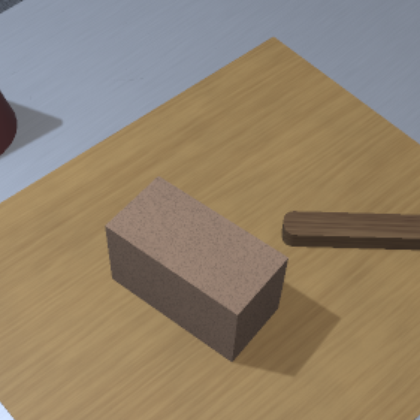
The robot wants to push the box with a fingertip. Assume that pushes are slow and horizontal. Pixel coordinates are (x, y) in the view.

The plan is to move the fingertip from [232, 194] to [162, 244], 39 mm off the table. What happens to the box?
It slides, and turns counterclockwise by about 35° (seen from above).
